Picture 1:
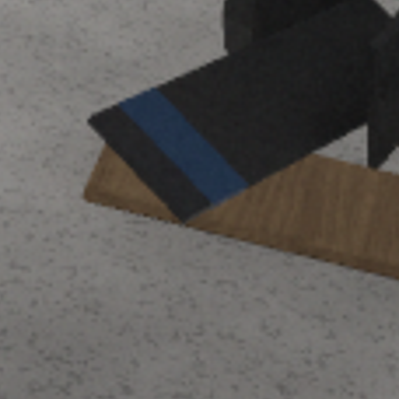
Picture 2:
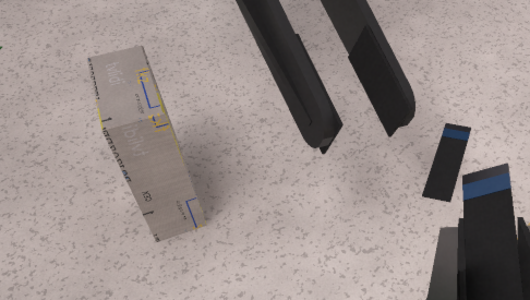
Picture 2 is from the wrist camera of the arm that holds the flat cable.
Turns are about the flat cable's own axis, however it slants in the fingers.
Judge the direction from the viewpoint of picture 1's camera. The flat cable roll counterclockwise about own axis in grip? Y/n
No
